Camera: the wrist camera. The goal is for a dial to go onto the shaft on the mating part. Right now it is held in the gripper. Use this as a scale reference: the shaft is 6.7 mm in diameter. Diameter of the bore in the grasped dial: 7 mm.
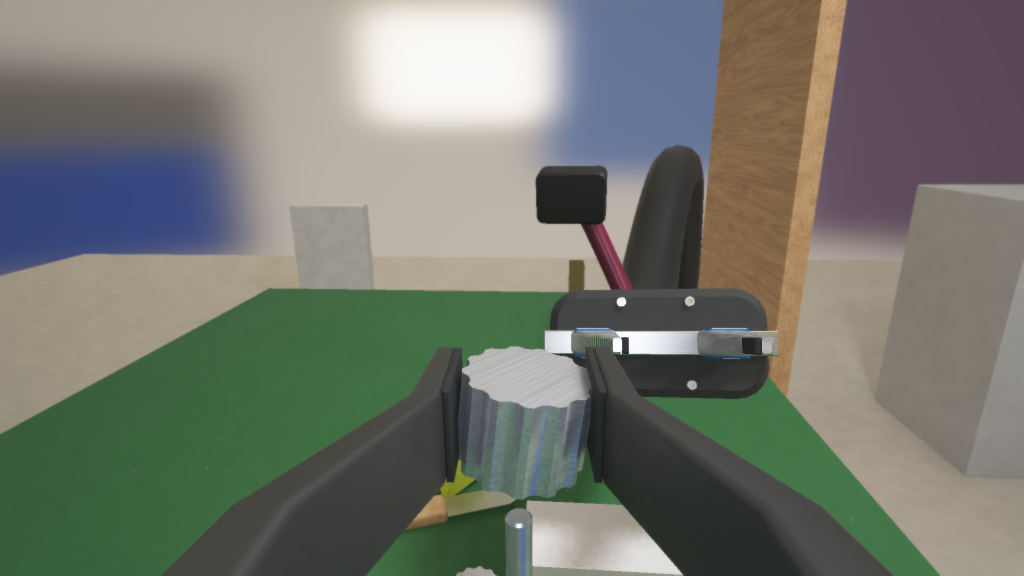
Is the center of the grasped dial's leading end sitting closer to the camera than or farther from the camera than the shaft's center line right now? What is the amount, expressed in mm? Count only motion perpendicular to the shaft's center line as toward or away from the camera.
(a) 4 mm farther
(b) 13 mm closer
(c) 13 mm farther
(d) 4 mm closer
a
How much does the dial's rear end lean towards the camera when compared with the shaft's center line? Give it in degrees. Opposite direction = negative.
1
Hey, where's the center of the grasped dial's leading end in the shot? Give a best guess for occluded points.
[518, 456]
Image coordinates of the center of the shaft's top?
[518, 515]
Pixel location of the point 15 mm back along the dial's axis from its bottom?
[525, 401]
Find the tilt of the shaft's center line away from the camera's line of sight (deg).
50
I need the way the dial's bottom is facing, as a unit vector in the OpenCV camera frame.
[-0.10, 0.95, 0.29]
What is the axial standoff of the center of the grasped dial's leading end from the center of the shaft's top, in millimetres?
14
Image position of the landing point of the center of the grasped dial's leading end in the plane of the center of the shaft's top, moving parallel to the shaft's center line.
[519, 504]
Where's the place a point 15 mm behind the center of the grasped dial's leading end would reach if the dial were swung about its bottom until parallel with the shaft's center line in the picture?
[518, 400]
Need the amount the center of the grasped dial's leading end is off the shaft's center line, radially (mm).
4
